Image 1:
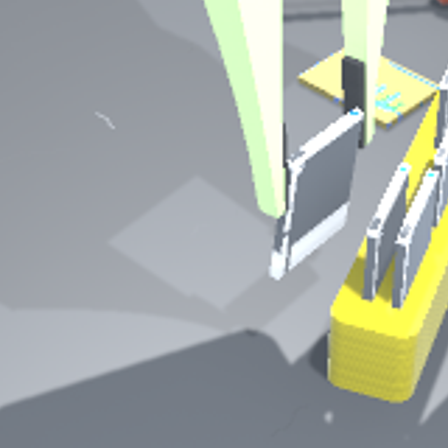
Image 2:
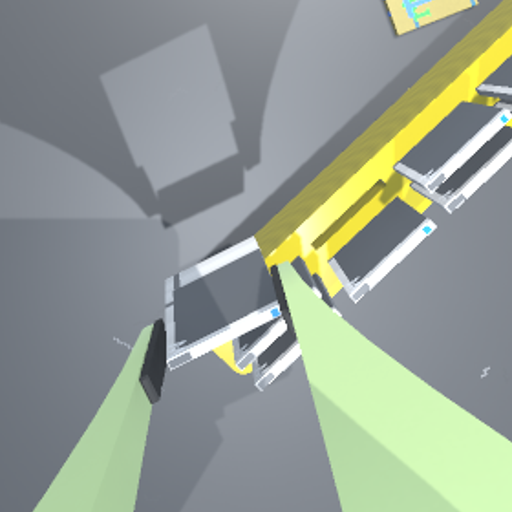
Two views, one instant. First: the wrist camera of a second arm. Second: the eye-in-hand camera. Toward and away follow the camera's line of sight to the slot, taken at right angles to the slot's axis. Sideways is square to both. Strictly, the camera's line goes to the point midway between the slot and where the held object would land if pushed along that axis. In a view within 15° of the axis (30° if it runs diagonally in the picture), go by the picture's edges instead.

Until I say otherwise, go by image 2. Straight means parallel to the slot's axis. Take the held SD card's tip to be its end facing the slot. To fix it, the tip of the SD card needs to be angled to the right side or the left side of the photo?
It needs to be angled to the right side.

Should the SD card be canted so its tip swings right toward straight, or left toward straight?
Right

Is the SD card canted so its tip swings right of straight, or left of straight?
Left

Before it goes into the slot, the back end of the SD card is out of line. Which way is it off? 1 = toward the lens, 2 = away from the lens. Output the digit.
2

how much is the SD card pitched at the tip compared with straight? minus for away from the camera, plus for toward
+4°

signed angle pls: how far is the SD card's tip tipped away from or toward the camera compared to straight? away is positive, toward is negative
-4°

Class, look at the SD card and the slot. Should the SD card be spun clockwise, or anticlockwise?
anticlockwise

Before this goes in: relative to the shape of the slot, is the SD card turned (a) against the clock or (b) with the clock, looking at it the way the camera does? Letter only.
b

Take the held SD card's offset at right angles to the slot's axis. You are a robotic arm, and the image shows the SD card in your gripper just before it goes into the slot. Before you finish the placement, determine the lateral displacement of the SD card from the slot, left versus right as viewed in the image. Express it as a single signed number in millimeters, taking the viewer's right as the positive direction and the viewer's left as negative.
-36 mm

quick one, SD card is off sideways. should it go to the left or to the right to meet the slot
to the right
